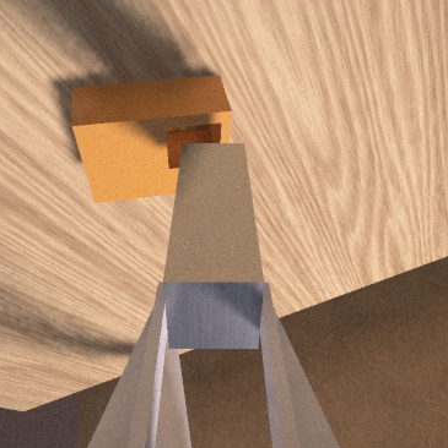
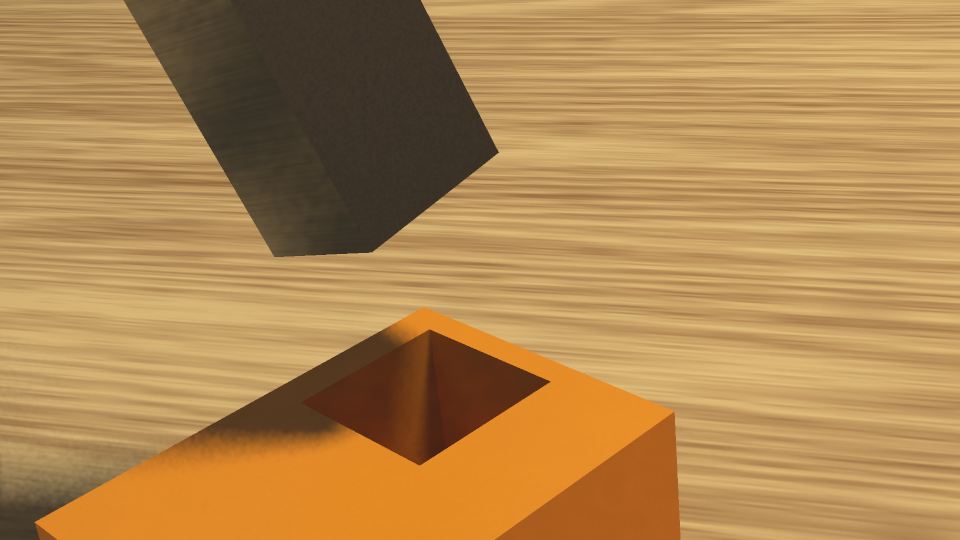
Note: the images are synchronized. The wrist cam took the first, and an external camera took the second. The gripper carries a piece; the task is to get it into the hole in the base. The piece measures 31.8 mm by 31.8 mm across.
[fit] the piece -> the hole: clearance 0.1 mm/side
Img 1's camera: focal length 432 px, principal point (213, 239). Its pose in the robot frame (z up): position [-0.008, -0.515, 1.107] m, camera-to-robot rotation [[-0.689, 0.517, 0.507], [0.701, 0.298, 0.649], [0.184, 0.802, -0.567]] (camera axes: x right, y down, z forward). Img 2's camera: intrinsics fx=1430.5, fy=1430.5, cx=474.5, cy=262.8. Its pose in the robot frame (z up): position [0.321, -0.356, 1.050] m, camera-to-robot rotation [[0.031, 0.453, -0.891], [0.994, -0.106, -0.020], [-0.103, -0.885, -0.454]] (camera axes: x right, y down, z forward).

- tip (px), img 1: (213, 171)
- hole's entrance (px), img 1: (194, 146)
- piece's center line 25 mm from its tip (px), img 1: (213, 194)
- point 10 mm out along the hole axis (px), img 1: (196, 158)
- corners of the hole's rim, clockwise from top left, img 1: (165, 128), (221, 122), (219, 163), (168, 169)
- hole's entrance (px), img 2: (424, 392)
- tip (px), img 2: (384, 205)
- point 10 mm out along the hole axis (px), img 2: (418, 344)
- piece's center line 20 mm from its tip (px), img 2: (330, 107)
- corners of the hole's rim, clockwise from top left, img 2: (300, 402), (429, 329), (551, 381), (419, 465)
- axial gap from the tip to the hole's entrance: 32.0 mm
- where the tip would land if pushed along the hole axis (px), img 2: (407, 360)
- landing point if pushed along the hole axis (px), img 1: (203, 131)
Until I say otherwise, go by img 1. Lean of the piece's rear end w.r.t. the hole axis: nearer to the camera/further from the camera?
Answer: nearer
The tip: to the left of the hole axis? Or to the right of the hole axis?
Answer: right
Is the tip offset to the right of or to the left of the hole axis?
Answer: right
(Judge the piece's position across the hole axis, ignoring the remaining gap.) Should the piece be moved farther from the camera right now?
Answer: Yes
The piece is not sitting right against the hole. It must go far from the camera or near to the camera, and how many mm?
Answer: Far from the camera, by 9.7 mm.
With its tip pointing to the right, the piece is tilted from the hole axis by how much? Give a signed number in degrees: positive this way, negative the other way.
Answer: 7
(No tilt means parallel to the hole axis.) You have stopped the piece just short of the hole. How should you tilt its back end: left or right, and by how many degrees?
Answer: Right, 7°
